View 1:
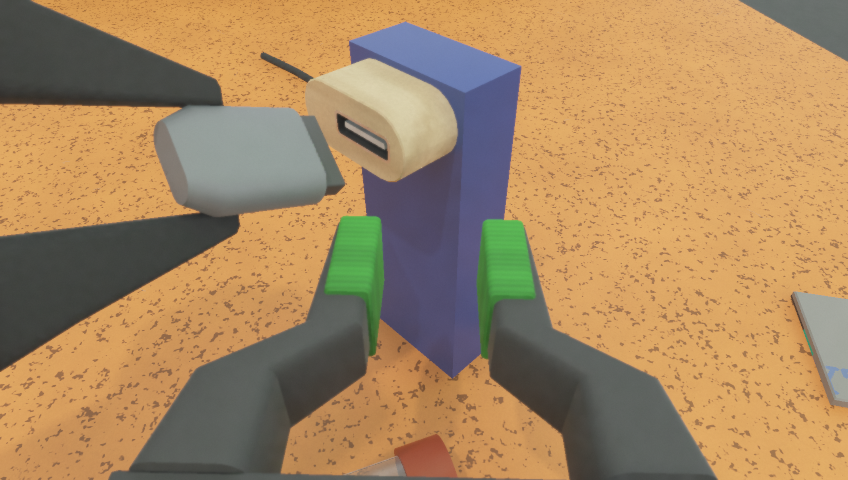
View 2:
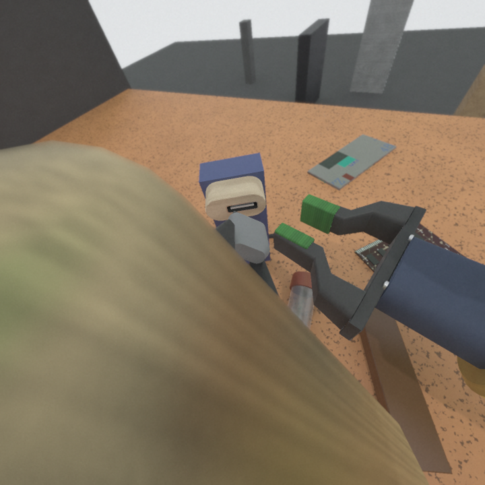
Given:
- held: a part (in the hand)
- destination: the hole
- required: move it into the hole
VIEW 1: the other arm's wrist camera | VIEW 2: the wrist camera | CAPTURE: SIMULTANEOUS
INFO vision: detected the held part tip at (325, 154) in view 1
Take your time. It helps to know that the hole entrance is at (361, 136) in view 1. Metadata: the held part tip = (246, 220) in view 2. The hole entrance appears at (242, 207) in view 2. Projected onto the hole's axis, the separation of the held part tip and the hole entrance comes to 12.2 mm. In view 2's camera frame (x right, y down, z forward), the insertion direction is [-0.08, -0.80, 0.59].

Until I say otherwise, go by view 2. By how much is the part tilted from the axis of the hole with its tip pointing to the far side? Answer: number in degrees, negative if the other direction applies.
21

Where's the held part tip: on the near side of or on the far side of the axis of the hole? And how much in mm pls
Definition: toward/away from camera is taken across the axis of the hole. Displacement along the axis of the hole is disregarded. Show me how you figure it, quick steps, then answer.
View 2: tip at (246, 220), hole at (242, 207)
View 1: tip at (325, 154), hole at (361, 136)
Let g be the gap along the axis, d the offset away from view 2's camera, and s the offset to the right in view 2
s ≈ 1.6 mm
In view 2 it looks 8.0 mm out along the axis: 0.7 g + 0.71 d - 0.01 s = 8.0
In view 1 it looks 0.4 mm across the axis (down is positive): 0.78 d + 0.63 s = 0.4
Solving: g = 12.2 mm, d = -0.8 mm
Answer: near side, 0.8 mm

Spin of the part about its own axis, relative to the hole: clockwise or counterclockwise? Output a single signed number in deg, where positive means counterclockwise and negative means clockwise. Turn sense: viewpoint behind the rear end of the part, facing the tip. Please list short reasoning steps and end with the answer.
Across its tip, its midline runs from (232, 213) to (260, 225)
Matched to the hole, that would run from (231, 222) to (261, 217)
So it's rolled about 35° clockwise
Answer: -35

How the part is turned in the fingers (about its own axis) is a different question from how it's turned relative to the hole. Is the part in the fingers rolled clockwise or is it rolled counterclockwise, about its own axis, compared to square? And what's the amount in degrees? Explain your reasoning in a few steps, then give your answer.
Across its tip, its midline runs from (232, 213) to (260, 225)
Square in the fingers, that would run from (236, 208) to (255, 230)
So it's rolled about 28° counterclockwise
Answer: counterclockwise, 28°

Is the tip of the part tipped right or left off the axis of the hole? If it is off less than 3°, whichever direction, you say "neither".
neither

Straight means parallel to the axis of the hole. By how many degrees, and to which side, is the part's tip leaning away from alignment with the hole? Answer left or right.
2 degrees, right

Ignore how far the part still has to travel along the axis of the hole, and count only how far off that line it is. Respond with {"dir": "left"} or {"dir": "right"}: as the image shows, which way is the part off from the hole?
{"dir": "right"}

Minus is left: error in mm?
1.6 mm
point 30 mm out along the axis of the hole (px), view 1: (255, 185)
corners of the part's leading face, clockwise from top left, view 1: (314, 114), (347, 184), (335, 195), (304, 126)
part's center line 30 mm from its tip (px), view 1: (199, 161)
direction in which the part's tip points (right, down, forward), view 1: [0.66, -0.16, 0.73]
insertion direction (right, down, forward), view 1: [0.71, -0.47, 0.53]
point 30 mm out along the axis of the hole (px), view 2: (246, 244)
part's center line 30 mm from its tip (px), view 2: (248, 247)
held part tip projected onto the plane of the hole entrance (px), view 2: (244, 206)
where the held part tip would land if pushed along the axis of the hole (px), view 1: (365, 136)

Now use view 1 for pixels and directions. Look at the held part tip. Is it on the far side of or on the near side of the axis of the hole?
near side
